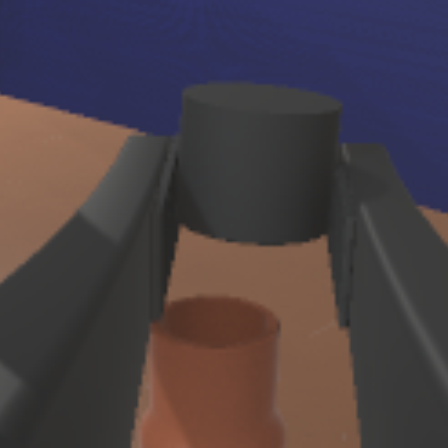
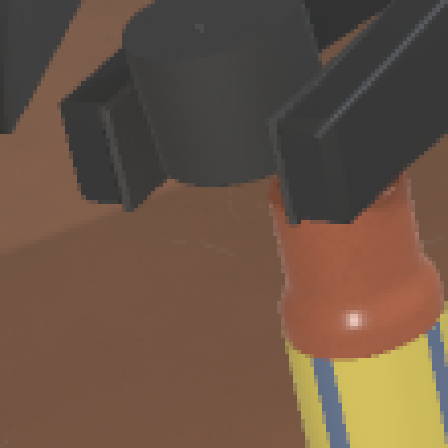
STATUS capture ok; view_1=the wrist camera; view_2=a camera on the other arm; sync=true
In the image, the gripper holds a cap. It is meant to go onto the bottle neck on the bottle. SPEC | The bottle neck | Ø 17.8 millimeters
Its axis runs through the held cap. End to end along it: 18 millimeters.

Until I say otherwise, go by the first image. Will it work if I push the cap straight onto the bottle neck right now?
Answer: No. Swing the cap's top 3 degrees left and 3 degrees towards the camera, pivoting on its lower end. Shift the cap 4.7 mm left and 9.9 mm towards the camera. Then push it straight on.
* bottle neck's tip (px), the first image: (214, 320)
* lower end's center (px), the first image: (251, 221)
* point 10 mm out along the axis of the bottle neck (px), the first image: (216, 251)
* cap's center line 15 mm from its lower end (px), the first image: (261, 116)
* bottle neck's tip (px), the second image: (336, 178)
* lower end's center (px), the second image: (249, 140)
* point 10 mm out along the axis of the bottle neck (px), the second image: (322, 109)
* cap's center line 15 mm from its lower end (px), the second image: (217, 34)
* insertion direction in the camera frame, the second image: [0.11, 0.91, 0.39]
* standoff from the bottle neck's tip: 10.7 mm
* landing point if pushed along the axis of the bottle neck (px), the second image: (266, 215)
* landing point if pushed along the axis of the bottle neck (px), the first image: (249, 292)
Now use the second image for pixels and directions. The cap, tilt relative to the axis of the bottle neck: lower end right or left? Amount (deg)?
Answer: right, 4 degrees
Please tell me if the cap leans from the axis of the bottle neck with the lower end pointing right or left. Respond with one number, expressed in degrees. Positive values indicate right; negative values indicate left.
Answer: 4
